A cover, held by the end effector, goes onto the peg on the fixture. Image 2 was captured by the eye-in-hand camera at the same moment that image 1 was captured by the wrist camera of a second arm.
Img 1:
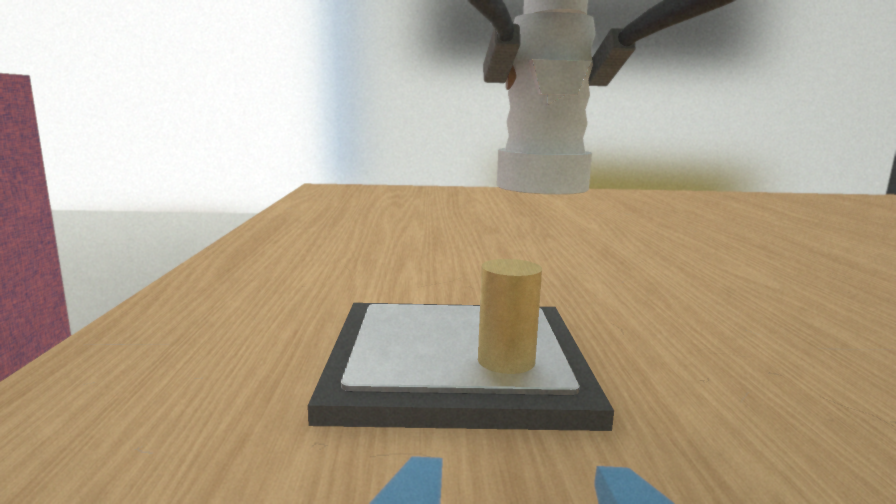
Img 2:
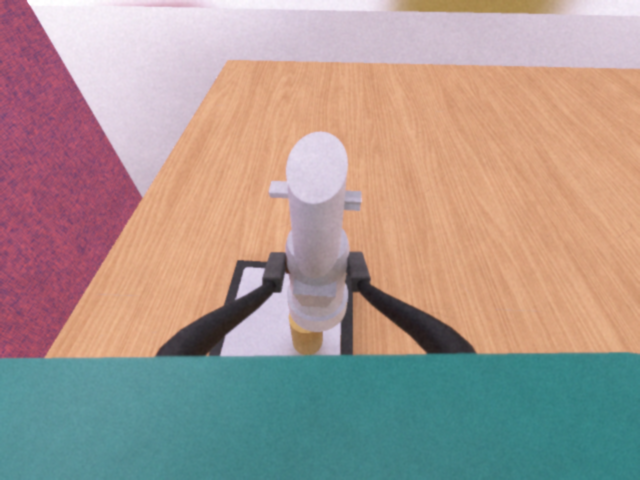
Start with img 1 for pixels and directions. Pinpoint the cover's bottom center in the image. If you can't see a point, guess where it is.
[542, 187]

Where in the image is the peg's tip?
[511, 266]

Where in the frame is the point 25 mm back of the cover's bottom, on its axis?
[547, 108]

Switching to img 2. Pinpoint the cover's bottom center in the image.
[317, 304]

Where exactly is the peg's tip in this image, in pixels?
[306, 316]

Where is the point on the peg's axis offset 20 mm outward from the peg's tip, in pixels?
[305, 299]

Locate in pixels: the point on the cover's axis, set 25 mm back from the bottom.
[317, 277]

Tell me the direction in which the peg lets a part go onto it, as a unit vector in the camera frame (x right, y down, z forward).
[-0.01, 0.65, 0.76]

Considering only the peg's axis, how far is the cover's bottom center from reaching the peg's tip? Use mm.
29.3 mm

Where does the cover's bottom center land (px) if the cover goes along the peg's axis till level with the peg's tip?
[317, 328]

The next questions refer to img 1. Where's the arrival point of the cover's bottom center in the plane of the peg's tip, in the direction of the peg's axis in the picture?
[536, 273]

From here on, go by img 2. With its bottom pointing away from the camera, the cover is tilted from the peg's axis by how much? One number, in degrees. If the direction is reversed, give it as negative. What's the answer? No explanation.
0

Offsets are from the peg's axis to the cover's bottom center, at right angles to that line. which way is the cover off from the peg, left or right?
right

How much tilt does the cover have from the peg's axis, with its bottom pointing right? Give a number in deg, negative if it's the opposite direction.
0

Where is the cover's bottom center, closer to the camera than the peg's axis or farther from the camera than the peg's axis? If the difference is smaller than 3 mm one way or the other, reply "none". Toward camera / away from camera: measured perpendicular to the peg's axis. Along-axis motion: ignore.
closer
